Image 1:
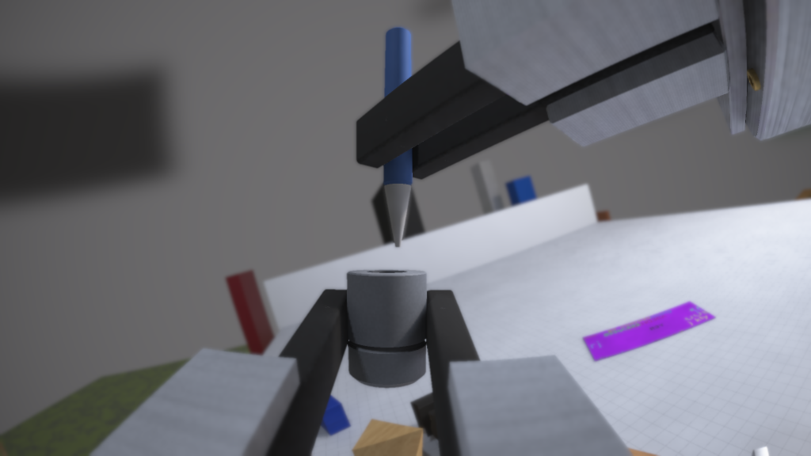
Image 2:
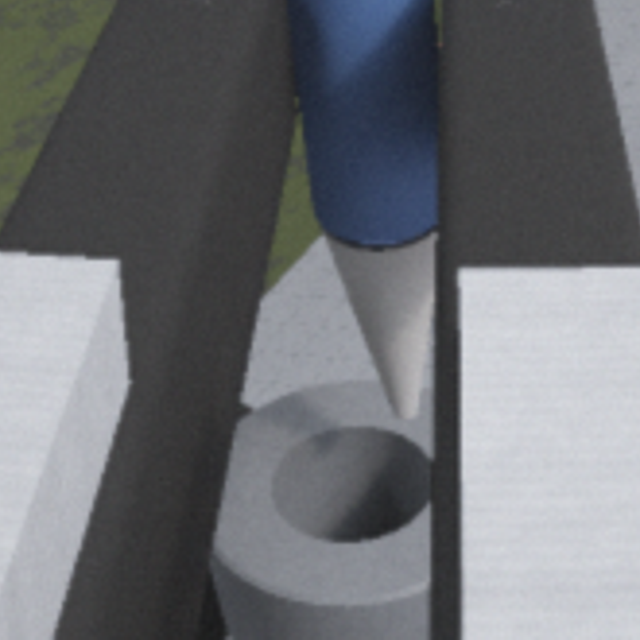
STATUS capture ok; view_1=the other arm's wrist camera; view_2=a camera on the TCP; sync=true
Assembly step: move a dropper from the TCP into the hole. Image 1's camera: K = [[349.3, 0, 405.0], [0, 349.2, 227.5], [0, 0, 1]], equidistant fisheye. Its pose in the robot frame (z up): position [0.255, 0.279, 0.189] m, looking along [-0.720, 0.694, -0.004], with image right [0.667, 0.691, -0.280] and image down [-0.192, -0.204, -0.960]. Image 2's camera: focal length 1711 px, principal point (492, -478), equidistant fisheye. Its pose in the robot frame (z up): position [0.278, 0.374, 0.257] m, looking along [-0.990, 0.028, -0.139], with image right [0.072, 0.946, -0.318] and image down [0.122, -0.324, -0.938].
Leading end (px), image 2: (405, 411)
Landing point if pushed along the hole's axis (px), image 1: (397, 270)
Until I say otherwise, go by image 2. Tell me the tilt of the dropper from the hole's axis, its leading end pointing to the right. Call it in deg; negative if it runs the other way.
-0.8
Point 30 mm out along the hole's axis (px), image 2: (304, 180)
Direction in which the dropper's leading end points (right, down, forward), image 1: [0.00, 1.00, -0.08]
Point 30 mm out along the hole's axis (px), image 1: (387, 172)
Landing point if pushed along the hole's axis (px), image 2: (413, 476)
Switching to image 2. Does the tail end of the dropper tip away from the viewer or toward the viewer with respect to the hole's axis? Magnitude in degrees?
1.1 deg away
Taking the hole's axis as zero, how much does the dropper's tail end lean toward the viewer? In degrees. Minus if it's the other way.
-1.1
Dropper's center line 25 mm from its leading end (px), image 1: (397, 168)
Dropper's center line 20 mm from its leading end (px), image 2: (381, 201)
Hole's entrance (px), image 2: (352, 482)
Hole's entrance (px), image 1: (386, 271)
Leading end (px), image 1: (397, 247)
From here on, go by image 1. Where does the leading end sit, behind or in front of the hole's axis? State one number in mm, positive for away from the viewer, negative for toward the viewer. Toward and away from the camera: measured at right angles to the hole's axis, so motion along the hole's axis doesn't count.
3
